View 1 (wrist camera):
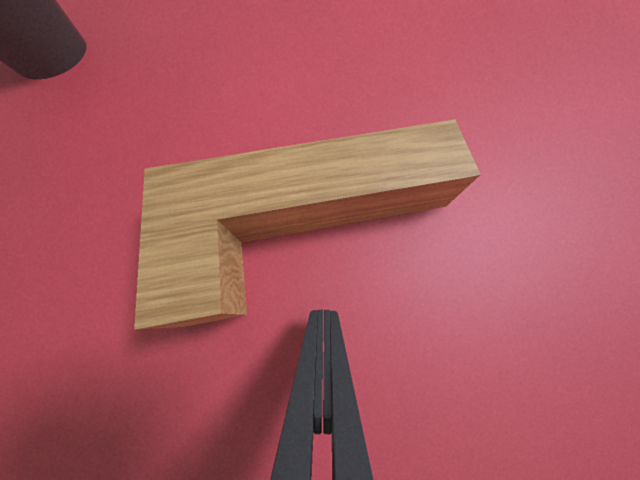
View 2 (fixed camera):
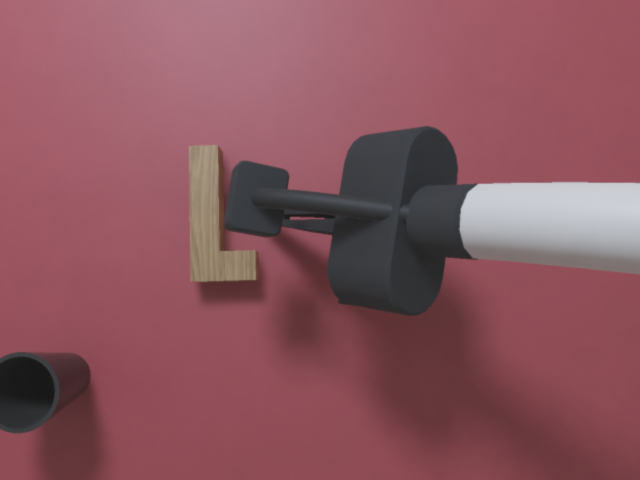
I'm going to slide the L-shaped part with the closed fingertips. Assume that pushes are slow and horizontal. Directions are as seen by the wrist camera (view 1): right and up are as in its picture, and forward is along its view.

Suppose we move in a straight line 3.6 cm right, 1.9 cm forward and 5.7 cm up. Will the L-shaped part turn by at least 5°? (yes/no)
yes

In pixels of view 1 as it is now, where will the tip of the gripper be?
(405, 172)

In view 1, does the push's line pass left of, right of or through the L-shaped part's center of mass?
Right of it
